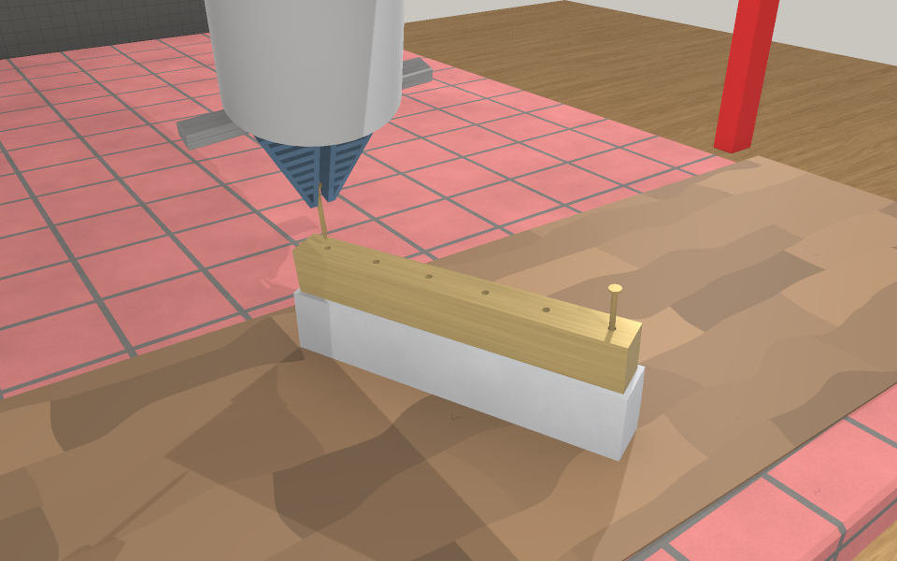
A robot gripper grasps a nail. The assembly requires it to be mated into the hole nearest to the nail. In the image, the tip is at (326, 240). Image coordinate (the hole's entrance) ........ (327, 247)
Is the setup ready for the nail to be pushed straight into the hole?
Yes. It's lined up and straight, so slide it straight in.
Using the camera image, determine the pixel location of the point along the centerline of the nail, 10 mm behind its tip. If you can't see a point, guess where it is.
(322, 219)
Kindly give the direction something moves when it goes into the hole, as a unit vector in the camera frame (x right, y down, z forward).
[0.06, 0.82, 0.57]
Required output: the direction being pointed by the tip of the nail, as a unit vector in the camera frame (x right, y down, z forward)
[0.06, 0.82, 0.57]
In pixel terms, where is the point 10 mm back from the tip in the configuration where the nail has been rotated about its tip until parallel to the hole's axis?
(322, 219)
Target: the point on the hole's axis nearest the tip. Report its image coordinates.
(325, 240)
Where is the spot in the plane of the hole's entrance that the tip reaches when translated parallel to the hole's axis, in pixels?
(327, 247)
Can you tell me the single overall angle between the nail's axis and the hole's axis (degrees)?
0
